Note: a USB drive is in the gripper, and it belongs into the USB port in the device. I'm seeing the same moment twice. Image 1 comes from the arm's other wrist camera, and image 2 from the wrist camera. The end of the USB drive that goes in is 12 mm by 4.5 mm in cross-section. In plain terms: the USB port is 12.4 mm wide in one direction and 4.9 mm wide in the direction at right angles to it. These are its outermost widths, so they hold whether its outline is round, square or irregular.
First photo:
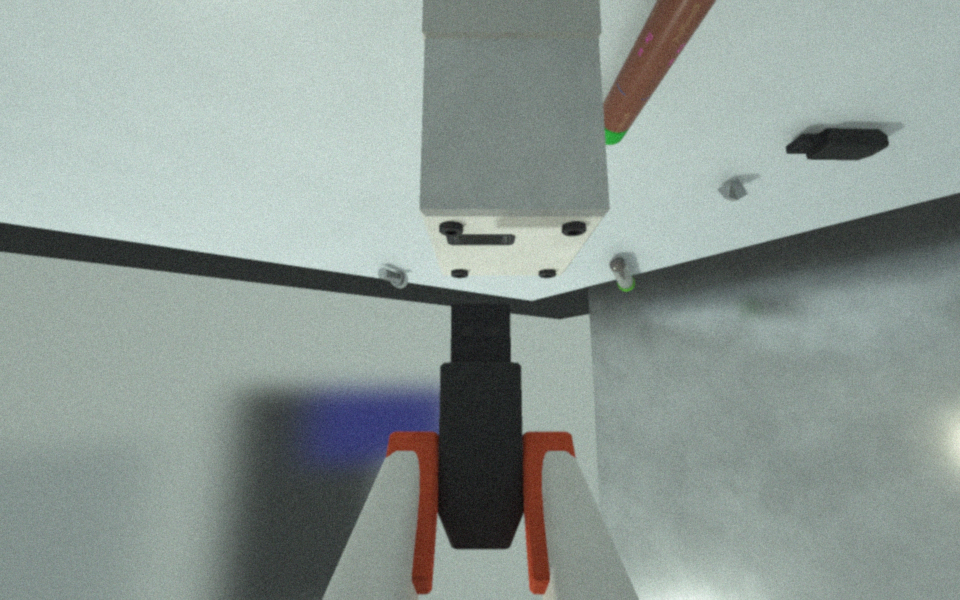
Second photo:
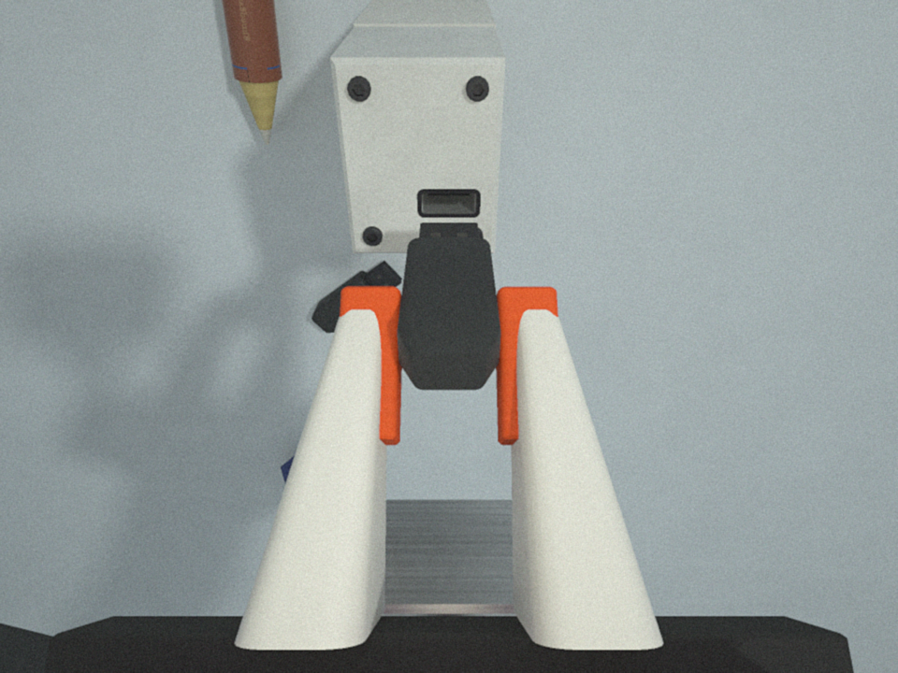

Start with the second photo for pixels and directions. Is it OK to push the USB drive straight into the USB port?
Yes. It's lined up and straight, so guide it straight in.
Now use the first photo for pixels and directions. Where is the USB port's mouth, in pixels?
[480, 239]
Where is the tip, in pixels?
[480, 305]
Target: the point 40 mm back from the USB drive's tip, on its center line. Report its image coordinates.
[480, 513]
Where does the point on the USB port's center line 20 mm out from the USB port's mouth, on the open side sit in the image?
[480, 332]
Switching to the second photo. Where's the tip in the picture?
[449, 231]
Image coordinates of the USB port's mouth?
[448, 203]
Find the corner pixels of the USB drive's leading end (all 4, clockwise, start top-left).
[420, 222], [477, 222], [477, 241], [420, 241]
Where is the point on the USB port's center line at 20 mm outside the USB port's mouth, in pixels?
[448, 244]
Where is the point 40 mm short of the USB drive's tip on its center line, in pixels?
[448, 350]
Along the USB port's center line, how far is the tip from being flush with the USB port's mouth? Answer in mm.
14 mm
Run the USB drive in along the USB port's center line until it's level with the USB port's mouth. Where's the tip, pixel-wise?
[449, 203]
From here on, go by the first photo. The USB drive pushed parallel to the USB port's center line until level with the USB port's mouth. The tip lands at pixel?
[480, 239]
